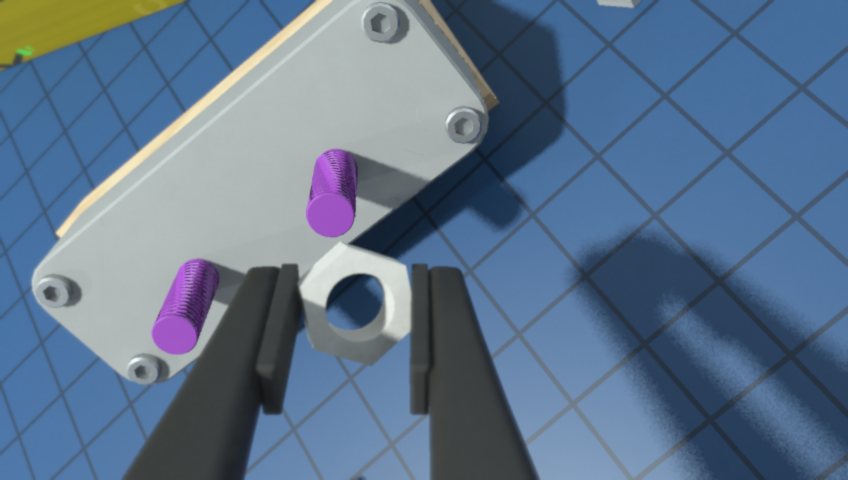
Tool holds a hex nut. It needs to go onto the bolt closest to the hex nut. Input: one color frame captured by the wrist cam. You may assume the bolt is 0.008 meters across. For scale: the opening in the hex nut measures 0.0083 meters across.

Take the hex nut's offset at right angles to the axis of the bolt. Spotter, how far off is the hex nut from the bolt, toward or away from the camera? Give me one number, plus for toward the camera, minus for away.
+1.5 mm
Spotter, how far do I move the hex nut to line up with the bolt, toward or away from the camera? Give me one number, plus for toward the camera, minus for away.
-1.5 mm
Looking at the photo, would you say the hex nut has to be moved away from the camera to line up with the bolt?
Yes
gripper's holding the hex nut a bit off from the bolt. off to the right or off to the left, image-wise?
to the right
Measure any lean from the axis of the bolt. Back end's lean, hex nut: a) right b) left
a
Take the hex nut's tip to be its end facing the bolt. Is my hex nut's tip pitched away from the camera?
Yes.
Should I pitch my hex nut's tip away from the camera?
No.
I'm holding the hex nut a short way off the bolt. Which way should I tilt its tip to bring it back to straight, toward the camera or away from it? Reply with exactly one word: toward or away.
toward
